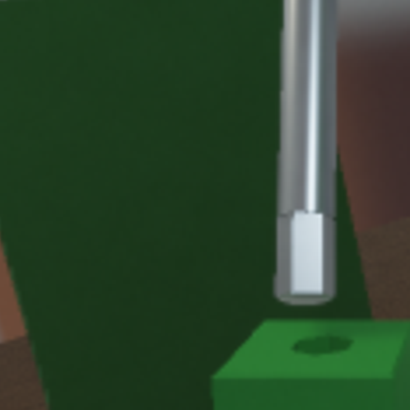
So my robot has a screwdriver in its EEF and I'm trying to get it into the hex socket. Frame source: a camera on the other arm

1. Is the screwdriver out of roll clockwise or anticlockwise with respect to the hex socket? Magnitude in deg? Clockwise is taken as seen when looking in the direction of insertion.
Can't tell exactly from this view: somewhere between 37 degrees clockwise and 9 degrees clockwise. I'd look again from closer, or from another side.
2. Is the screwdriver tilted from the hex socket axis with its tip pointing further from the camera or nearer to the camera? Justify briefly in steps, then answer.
If it were straight, the screwdriver would be seen about 75° from end-on
It's seen about 101° from end-on
Its tail end leans 101 - 75 = 26° further from the camera, so its tip points nearer to the camera
So: nearer
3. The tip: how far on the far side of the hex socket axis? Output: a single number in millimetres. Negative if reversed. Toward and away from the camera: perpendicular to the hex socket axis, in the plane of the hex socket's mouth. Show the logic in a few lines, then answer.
Tip at [304, 300], hex socket at [322, 345]
Gap along the axis ≈ 3.4 mm
Pushed straight in, it lands at [306, 327]
Its miss has a component of 18.3 px further from the camera
Scale that way ≈ 2.56 px/mm
Offset = 18.3 / 2.56 = 7.1 mm
So: +7.1
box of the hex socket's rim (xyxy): [291, 335, 353, 355]
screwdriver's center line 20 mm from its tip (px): [308, 142]
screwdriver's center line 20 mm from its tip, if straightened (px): [296, 132]
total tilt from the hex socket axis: 26 degrees
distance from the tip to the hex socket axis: 7.4 mm
